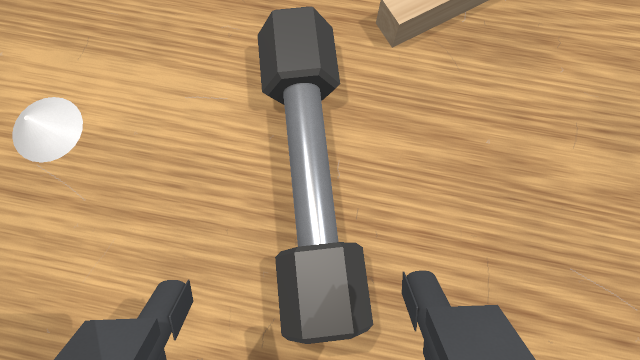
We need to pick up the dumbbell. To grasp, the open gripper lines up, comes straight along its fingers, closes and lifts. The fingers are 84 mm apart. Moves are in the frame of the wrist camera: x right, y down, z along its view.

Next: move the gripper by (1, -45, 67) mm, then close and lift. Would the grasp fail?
Yes

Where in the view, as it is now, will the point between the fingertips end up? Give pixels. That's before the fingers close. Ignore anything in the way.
(306, 175)

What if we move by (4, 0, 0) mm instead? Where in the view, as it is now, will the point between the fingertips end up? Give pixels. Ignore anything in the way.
(307, 286)

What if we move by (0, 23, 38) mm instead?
(301, 311)

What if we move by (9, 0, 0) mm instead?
(318, 286)

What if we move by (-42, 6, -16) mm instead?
(176, 315)

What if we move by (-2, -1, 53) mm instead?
(299, 255)

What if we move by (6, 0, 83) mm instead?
(314, 248)

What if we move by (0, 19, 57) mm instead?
(303, 292)

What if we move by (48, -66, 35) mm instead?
(399, 131)
